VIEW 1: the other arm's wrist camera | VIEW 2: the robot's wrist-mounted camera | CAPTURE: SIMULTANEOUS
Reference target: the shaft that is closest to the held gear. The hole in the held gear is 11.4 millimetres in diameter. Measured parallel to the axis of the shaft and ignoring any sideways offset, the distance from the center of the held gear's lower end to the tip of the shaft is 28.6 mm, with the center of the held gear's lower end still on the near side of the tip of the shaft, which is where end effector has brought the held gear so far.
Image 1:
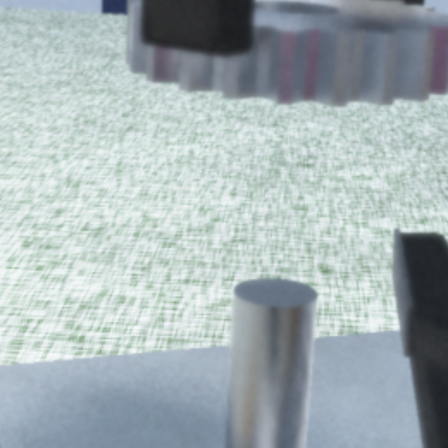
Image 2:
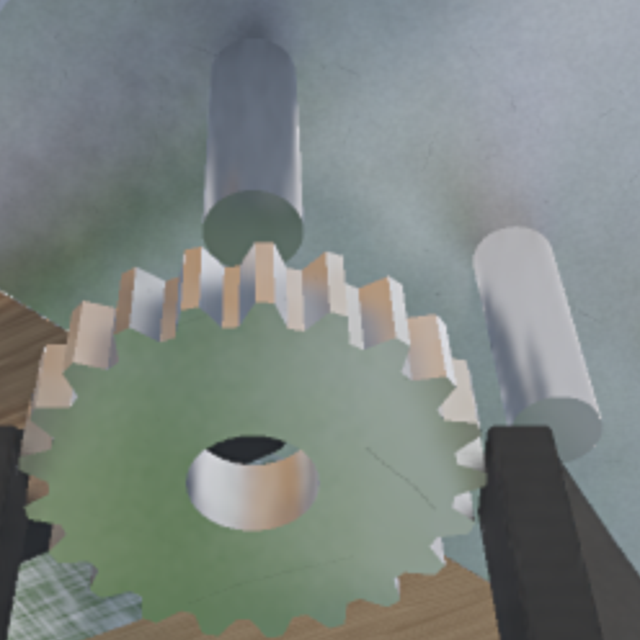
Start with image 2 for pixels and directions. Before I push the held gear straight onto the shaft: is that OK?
Yes. It's lined up and straight, so guide it straight on.
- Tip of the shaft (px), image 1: [275, 292]
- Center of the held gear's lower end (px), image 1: [290, 71]
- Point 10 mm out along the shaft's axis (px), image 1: [280, 217]
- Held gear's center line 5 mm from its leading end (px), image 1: [293, 30]
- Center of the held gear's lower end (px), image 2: [252, 419]
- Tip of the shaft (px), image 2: [253, 231]
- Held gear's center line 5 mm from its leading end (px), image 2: [252, 460]
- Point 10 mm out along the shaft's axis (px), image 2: [253, 290]
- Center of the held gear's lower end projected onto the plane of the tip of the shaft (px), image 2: [252, 231]
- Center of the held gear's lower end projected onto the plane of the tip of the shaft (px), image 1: [275, 292]

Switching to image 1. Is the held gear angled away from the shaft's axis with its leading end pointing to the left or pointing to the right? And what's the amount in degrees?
0°
